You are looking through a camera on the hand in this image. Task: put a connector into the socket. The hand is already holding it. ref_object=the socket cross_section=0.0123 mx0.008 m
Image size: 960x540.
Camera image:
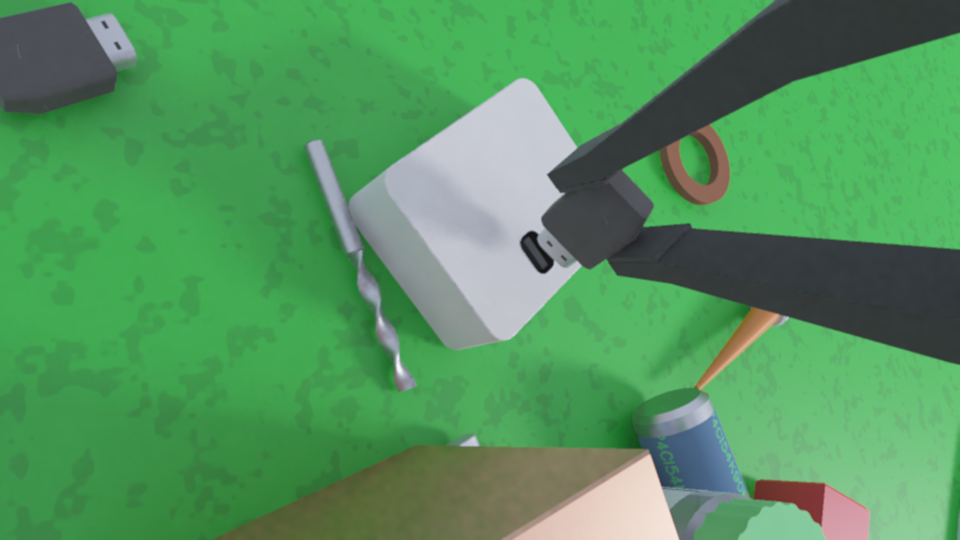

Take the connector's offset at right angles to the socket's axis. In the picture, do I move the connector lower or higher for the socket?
Move it higher in the picture.
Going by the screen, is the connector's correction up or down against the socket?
The correction is up on the screen.
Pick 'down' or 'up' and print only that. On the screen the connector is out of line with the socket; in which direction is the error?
down
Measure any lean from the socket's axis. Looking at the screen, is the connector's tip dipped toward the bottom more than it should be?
Yes
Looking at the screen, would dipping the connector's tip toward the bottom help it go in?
No
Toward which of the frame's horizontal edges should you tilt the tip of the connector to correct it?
Toward the top edge
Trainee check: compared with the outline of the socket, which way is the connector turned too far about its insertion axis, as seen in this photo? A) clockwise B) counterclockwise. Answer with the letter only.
B
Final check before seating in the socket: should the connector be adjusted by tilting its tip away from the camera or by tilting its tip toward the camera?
It should be adjusted by tilting its tip 6° away from the camera.
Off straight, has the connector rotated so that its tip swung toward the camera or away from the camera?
Toward the camera
